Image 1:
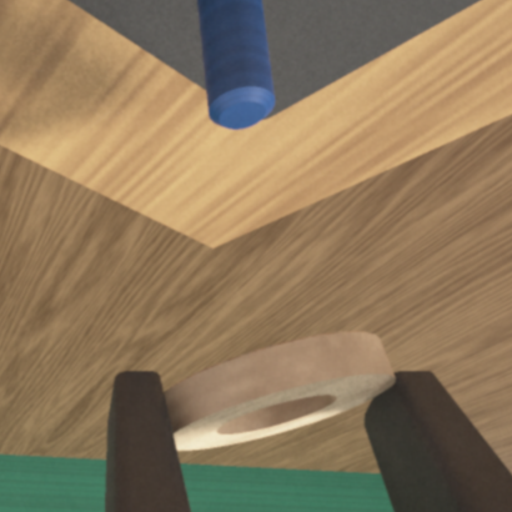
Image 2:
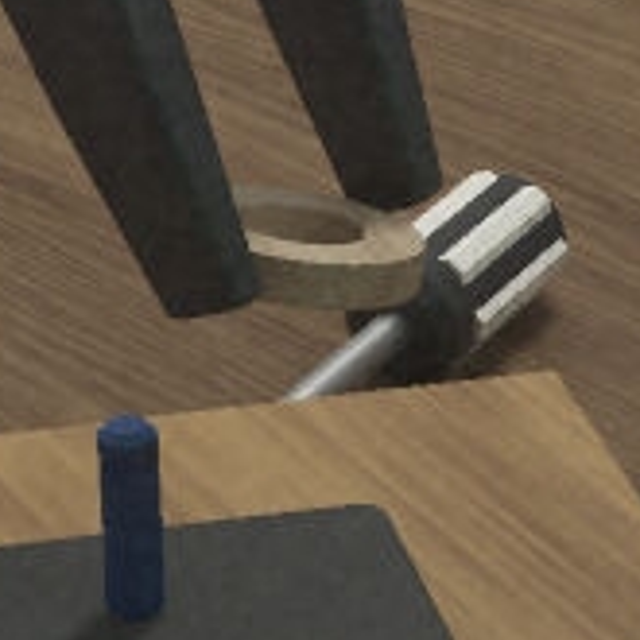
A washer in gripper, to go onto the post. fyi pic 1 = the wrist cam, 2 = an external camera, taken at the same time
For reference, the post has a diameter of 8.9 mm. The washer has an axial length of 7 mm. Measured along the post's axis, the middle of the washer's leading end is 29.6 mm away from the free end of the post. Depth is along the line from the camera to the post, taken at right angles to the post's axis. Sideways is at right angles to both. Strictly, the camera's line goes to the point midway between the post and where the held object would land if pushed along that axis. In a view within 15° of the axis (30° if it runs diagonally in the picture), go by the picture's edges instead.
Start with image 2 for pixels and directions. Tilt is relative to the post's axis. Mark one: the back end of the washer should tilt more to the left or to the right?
left
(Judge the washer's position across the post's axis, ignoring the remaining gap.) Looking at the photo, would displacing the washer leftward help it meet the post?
Yes
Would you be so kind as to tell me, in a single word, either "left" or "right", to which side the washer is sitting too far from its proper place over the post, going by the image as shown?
right
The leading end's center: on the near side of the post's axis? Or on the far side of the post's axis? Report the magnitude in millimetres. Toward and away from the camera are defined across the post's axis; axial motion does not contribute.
near side, 10.5 mm
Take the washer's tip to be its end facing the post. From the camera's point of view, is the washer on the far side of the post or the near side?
The near side
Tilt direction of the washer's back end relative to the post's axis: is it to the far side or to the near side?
far side
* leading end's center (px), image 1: (262, 376)
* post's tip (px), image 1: (242, 115)
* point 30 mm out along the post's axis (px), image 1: (264, 312)
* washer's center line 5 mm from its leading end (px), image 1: (272, 406)
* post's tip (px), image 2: (127, 424)
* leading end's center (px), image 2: (293, 269)
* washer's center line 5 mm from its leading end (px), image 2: (298, 235)
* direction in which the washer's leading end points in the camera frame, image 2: [-0.10, 0.98, 0.20]
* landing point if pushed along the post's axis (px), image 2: (299, 456)
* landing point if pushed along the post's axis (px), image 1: (244, 211)
